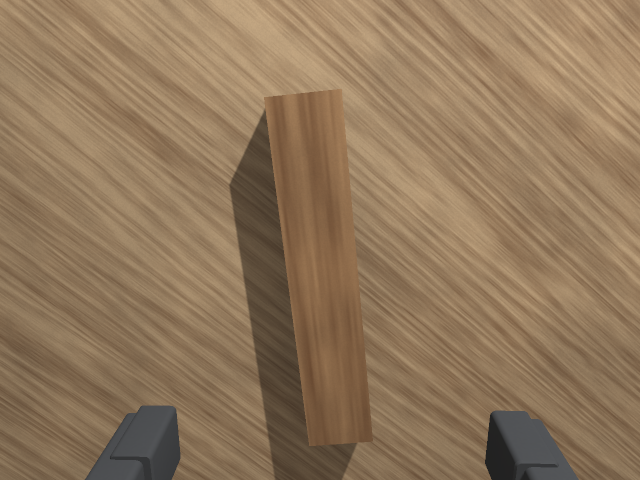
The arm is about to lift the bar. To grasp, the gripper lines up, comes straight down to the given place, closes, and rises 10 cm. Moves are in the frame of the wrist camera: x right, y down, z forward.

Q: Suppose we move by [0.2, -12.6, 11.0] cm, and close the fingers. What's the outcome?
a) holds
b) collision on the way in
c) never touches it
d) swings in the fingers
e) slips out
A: a

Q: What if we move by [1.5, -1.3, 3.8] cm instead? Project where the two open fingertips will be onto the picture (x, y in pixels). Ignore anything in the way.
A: [250, 356] and [494, 359]

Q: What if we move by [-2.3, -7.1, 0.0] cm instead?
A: [97, 187] and [404, 188]
